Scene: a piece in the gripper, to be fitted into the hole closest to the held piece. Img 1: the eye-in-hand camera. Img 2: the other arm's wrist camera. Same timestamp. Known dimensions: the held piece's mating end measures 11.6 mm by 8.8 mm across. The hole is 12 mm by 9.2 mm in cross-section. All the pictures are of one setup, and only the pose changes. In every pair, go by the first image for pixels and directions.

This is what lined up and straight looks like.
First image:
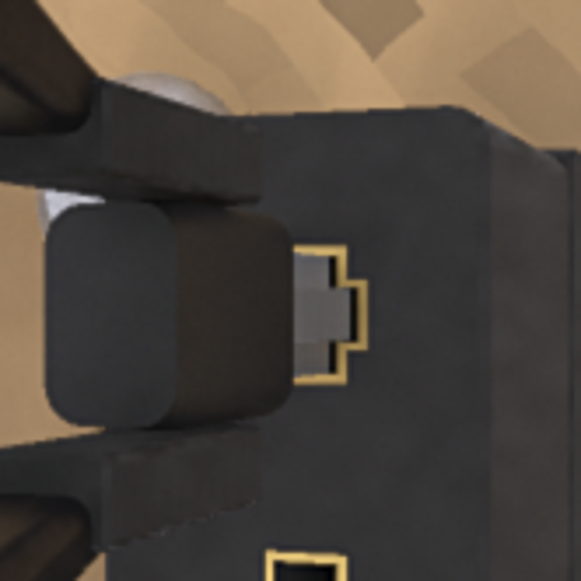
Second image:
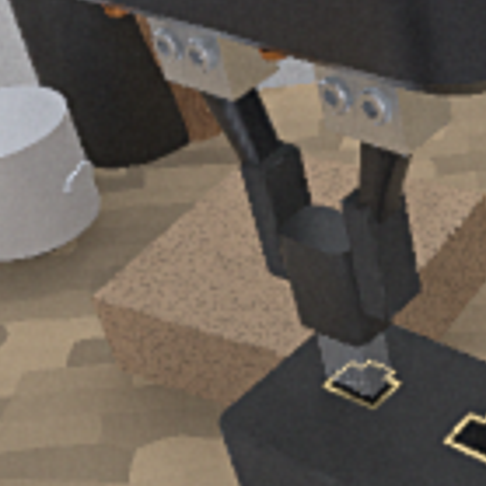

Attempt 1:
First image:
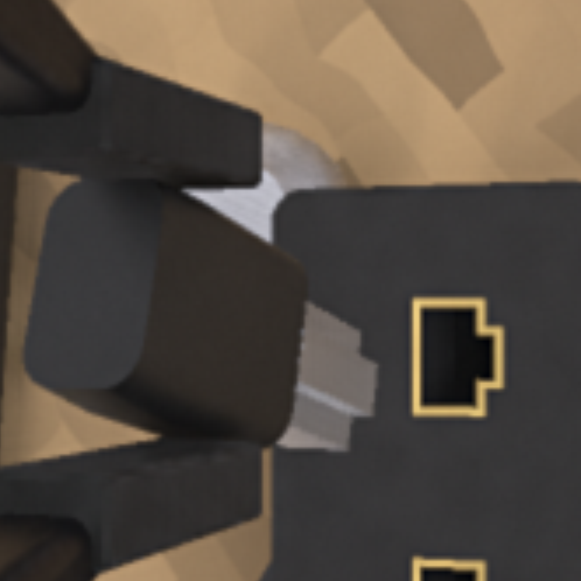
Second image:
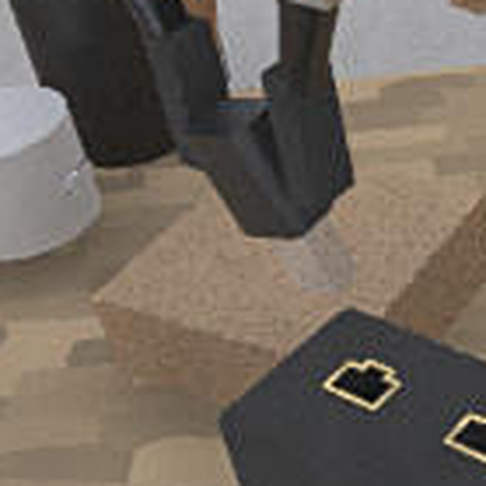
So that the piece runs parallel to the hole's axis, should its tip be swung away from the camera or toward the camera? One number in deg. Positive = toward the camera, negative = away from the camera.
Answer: -6
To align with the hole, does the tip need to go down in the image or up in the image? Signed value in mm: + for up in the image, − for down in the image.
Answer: +2
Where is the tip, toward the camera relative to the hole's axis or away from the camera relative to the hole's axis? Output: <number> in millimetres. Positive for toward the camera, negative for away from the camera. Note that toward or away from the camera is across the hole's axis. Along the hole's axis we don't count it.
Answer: -4
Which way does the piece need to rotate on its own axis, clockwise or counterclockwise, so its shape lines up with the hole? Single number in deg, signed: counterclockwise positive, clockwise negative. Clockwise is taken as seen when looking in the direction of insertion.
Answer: 0
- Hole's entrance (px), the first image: [448, 357]
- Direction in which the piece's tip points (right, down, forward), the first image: [0.42, 0.27, 0.87]
